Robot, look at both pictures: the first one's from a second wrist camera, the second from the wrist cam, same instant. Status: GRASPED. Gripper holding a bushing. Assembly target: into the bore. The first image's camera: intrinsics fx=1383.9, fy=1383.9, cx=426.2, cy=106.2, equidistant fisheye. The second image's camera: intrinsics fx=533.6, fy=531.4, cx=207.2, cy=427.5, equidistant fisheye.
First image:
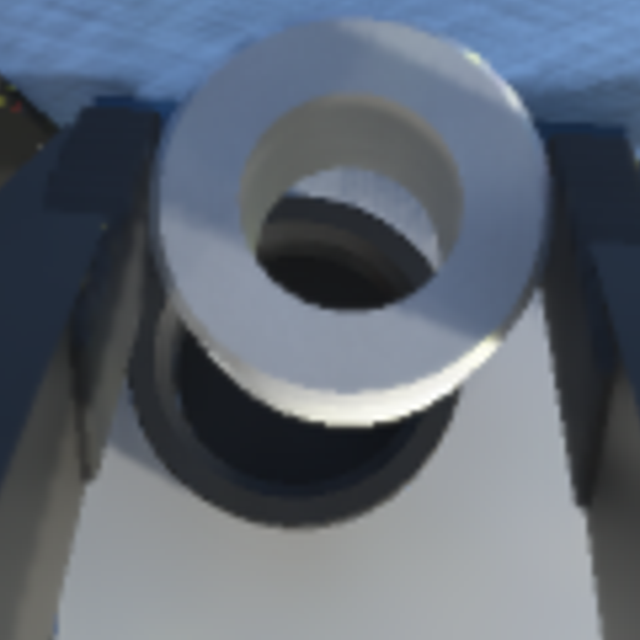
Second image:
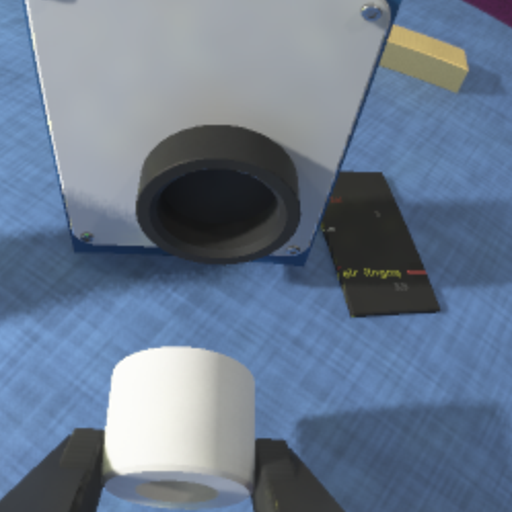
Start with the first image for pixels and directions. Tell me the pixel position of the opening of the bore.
[294, 357]

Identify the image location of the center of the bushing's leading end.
[347, 257]

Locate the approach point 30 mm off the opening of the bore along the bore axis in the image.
[287, 317]

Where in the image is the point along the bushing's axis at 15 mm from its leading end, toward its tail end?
[349, 229]

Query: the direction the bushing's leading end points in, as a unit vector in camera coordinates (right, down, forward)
[-0.07, 0.28, 0.96]

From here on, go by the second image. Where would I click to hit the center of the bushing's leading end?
[183, 383]

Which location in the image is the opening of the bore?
[217, 217]

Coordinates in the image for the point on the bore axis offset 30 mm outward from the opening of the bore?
[214, 304]

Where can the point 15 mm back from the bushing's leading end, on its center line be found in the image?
[179, 440]

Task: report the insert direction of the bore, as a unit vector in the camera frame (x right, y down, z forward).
[0.04, -0.94, 0.32]

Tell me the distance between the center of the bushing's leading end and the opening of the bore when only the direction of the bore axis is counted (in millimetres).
52

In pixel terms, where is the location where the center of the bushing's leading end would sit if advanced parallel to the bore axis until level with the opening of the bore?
[194, 221]

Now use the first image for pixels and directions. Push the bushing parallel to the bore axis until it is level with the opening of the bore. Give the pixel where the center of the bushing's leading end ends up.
[343, 341]

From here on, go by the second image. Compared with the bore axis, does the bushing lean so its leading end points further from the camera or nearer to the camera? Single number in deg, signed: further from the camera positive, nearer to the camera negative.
3

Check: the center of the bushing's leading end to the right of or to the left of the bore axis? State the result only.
left
